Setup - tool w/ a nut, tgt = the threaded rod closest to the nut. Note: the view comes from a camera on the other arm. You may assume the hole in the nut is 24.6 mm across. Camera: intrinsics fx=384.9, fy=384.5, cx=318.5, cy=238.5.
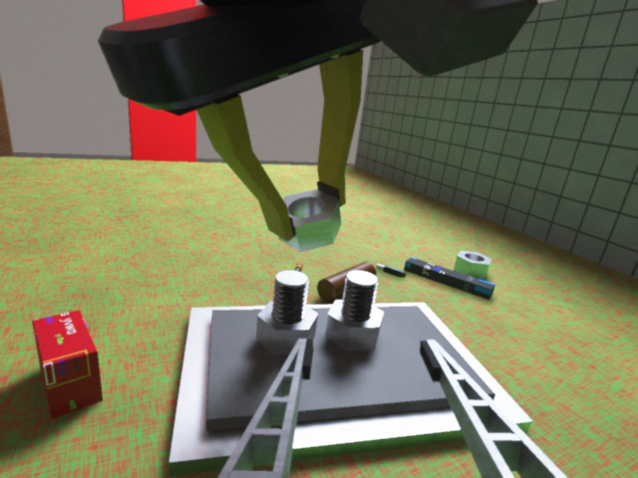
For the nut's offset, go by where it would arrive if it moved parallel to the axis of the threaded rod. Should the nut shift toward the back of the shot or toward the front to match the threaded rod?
Toward the front

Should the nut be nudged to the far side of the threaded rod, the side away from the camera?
No

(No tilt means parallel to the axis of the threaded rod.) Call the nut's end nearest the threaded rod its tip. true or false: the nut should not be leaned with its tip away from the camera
true

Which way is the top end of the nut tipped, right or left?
It's tipped left.

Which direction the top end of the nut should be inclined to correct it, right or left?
It should be inclined to the right.

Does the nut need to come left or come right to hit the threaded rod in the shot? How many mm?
Left, 9.5 mm

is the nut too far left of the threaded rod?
no

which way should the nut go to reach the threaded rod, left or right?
left
